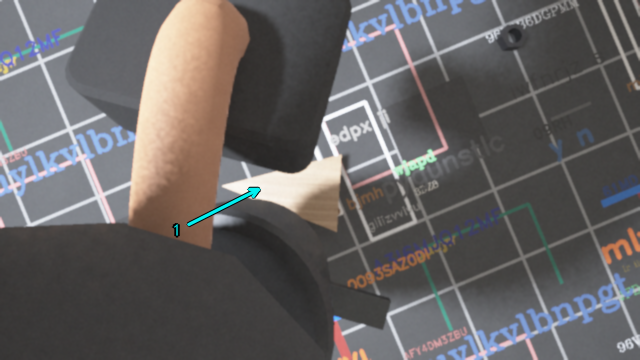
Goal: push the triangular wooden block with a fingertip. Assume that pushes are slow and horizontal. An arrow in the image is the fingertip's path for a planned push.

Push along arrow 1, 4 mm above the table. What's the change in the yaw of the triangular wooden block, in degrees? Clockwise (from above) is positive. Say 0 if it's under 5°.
15
